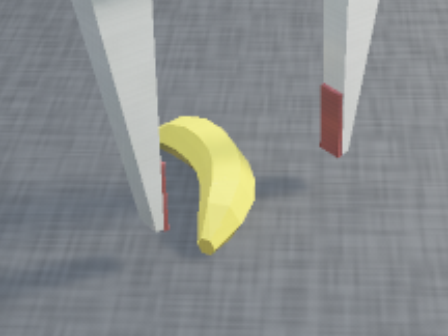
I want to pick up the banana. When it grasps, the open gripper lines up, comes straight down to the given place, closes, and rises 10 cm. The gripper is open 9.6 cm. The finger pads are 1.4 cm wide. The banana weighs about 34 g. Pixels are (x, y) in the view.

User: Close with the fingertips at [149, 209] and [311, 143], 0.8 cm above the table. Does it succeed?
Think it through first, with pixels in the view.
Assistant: Way in: clear.
The fingers overlap it by 1.5 cm from their tips.
Width at the pads: 3.0 cm
Once gripped, the pads press on it about 5° from head-on.
Weight: about 34 g
Center of mass: [212, 170], 0.7 cm horizontally from the middle of where it's gripped
The pads can hold that.
Answer: Yes
